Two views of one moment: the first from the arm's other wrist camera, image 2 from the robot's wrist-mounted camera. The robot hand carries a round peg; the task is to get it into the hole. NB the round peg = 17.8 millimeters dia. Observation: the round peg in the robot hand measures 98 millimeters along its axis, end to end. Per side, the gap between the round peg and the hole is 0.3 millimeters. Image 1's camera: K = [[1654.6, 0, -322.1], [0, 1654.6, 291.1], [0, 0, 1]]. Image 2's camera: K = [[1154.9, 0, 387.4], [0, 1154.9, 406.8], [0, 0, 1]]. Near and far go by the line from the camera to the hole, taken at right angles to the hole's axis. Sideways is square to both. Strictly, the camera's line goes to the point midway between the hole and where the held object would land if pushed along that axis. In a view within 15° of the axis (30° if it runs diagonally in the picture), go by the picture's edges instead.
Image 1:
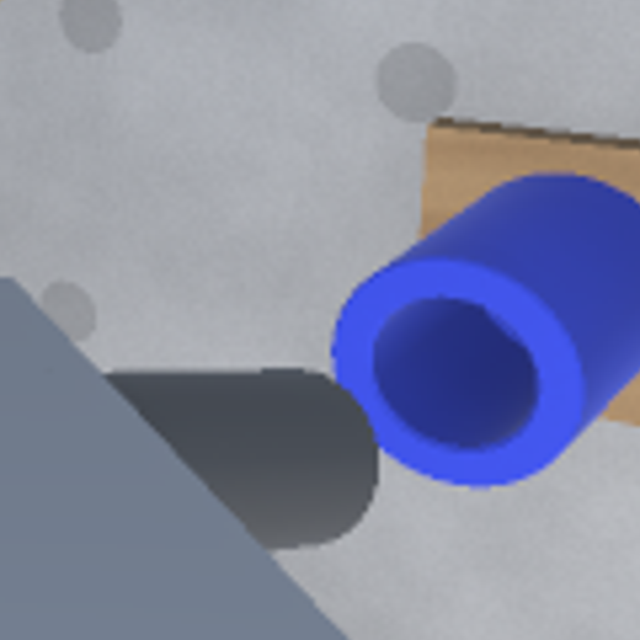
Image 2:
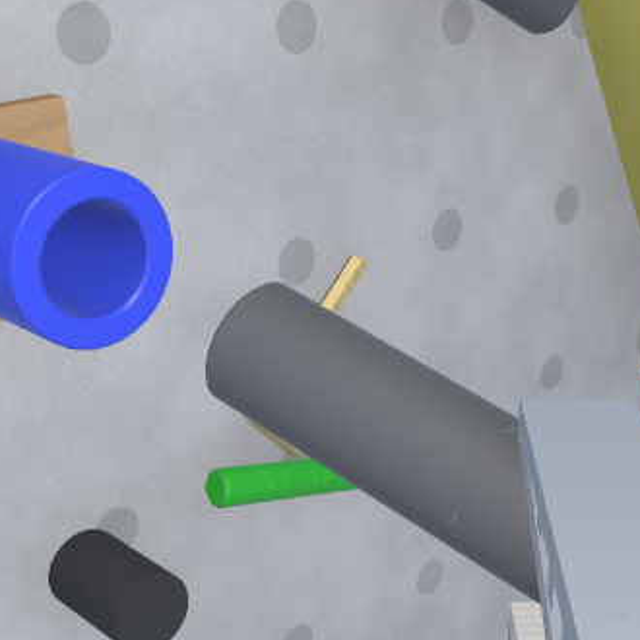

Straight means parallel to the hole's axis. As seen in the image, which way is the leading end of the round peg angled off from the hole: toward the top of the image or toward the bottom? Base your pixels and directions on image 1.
bottom
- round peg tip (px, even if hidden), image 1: [302, 456]
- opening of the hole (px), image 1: [449, 374]
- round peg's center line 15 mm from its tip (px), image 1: [208, 463]
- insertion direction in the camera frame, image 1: [0.71, -0.32, 0.63]
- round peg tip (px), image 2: [246, 339]
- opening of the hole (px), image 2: [97, 261]
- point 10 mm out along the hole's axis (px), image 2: [134, 274]
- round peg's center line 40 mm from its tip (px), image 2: [494, 488]
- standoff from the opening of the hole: 34.4 mm
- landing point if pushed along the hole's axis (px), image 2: [106, 284]
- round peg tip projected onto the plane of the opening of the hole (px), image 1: [443, 340]
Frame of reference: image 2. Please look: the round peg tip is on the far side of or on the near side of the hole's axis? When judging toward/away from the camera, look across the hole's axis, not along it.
far side
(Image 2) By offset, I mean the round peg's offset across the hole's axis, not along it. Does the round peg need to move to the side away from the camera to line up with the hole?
No
